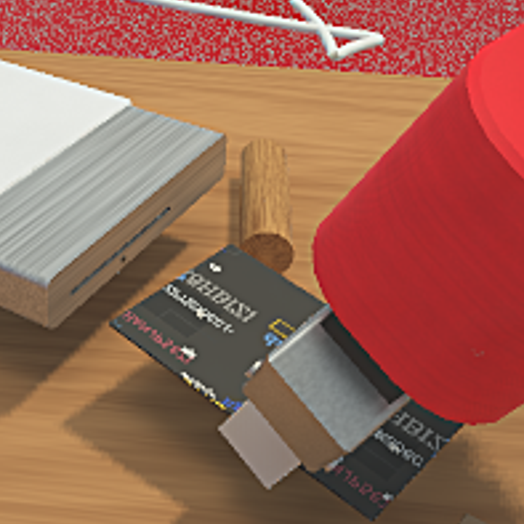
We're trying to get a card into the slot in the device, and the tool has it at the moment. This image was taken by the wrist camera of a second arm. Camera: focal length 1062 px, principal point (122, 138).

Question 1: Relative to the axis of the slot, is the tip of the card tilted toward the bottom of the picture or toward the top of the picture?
up
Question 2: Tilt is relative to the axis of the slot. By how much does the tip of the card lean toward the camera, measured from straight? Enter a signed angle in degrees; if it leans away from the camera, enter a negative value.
-4°
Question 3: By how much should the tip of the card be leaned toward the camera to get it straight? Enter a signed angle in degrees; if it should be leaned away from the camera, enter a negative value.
4°
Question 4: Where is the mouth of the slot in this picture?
(123, 248)
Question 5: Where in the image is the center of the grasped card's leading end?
(172, 281)
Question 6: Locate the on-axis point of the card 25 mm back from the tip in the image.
(239, 327)
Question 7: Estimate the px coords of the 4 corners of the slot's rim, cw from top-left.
(70, 291), (169, 205), (169, 210), (70, 296)
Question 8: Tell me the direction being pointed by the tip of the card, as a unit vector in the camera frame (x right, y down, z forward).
[-0.72, -0.44, 0.54]
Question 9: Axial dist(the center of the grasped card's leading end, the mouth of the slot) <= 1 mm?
no
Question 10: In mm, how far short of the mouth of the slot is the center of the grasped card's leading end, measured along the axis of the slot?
20 mm
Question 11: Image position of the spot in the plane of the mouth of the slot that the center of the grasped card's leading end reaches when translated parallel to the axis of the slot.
(114, 258)
